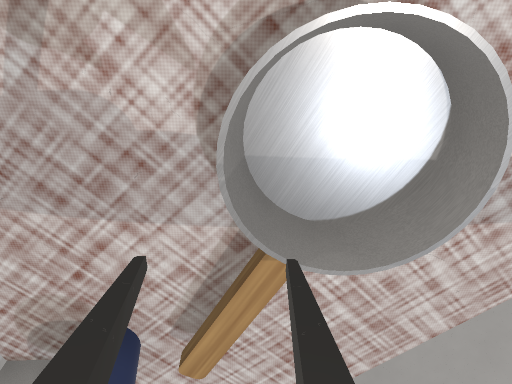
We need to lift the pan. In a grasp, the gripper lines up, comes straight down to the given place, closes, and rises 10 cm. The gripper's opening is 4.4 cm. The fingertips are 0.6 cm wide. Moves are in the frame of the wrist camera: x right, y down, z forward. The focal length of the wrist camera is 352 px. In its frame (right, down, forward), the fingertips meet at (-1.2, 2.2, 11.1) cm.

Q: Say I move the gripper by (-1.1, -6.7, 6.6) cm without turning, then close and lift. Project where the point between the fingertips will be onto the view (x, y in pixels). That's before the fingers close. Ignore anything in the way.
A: (209, 103)

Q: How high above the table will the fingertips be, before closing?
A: 2.1 cm

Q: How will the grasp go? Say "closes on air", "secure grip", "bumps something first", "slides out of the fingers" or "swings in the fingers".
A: swings in the fingers

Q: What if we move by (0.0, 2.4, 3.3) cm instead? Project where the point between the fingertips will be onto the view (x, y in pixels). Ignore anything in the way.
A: (225, 306)

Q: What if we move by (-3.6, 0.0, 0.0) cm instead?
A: (103, 262)

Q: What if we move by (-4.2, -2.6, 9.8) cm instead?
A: (164, 186)

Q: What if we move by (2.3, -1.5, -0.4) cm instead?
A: (290, 216)
